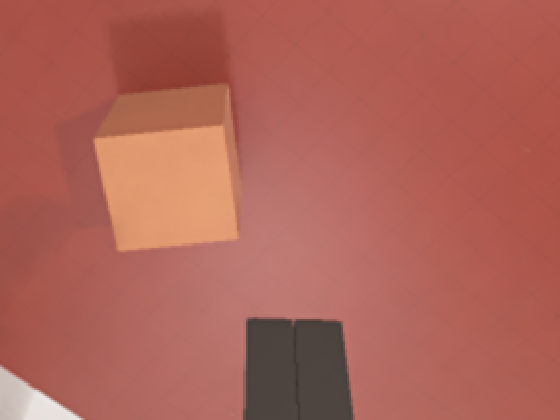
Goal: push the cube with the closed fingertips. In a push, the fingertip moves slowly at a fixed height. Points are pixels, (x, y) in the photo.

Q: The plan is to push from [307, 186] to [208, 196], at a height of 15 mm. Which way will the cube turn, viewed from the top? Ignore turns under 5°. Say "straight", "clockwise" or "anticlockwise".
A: clockwise

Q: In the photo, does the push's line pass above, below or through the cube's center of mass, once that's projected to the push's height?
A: Below it

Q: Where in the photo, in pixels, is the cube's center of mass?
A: [175, 163]
